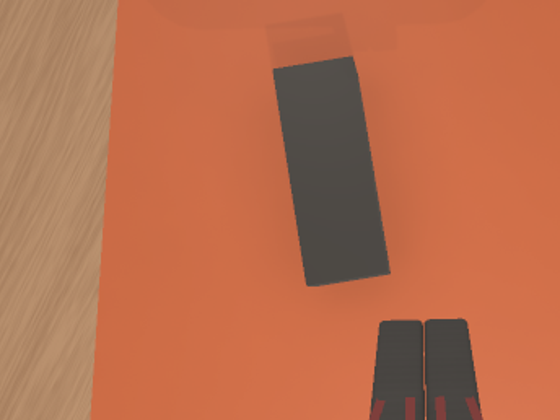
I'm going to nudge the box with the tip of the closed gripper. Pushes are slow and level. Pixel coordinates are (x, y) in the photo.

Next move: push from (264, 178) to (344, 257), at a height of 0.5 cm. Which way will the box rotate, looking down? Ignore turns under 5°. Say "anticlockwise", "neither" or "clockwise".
anticlockwise
